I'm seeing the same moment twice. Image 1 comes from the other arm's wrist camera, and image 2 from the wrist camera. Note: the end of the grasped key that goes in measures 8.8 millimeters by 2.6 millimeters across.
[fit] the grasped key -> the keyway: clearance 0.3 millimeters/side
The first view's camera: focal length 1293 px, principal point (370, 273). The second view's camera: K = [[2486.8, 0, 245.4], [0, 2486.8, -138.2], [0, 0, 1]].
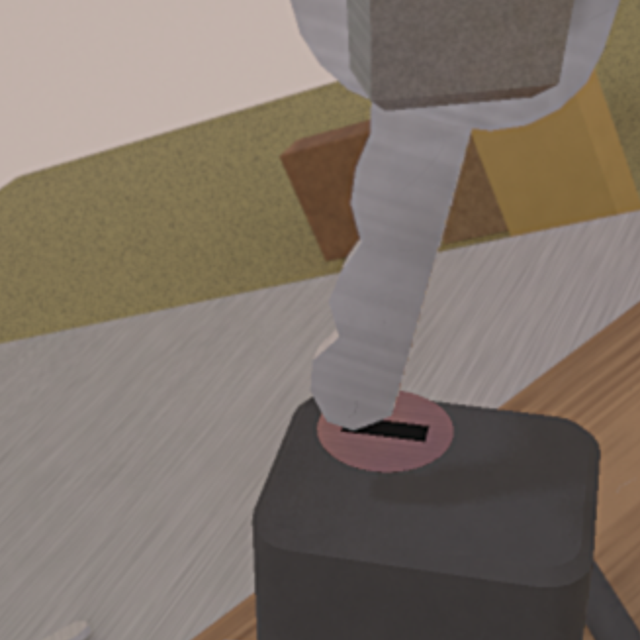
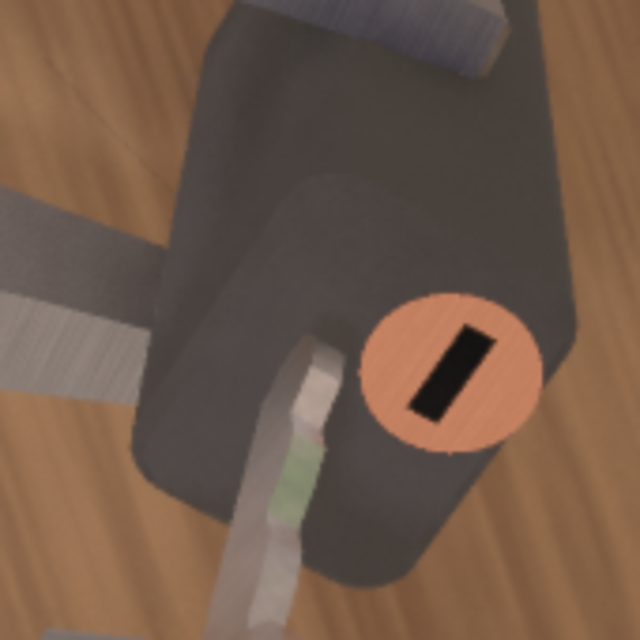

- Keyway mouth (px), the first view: (385, 428)
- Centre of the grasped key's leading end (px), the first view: (343, 417)
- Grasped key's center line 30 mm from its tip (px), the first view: (412, 144)
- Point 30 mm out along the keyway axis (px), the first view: (391, 180)
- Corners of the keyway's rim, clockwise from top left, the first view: (346, 415), (430, 425), (425, 443), (340, 432)
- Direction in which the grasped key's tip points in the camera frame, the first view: [-0.20, 0.82, 0.54]
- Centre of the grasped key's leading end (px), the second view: (312, 350)
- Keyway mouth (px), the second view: (451, 374)
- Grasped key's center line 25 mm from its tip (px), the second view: (255, 589)
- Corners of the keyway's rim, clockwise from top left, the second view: (465, 322), (498, 340), (437, 425), (404, 407)
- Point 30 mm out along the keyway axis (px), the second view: (457, 600)
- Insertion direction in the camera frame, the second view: [0.06, -0.34, 0.94]
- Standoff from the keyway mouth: 11 mm
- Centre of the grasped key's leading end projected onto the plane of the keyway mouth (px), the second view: (317, 278)
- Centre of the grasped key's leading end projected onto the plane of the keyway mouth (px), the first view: (343, 508)

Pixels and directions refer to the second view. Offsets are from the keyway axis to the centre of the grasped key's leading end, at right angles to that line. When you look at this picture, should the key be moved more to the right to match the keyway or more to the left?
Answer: right

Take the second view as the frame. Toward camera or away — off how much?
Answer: 8 mm toward the camera.

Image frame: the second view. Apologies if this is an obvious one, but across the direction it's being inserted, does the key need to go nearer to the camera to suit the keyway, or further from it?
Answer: further

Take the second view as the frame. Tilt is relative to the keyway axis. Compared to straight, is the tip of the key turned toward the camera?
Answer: Yes
